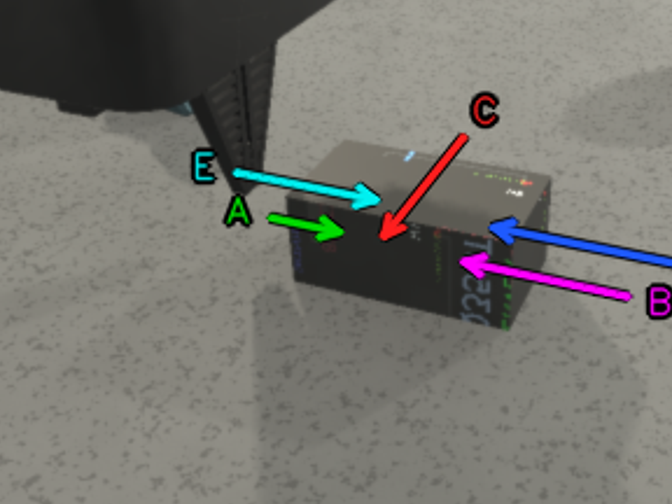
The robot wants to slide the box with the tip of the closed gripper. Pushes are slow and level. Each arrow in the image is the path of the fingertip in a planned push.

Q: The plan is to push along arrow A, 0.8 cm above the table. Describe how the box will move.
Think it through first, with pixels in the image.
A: The push goes from (271, 217) to (339, 232).
In the image, it goes mostly right.
The center of mass is at (421, 229). Projected to the push's height, it's at (421, 249).
The push's line passes through the center of mass.
Pushing right, through the center of mass, slides it with almost no turn.
Answer: It slides along with almost no turn.
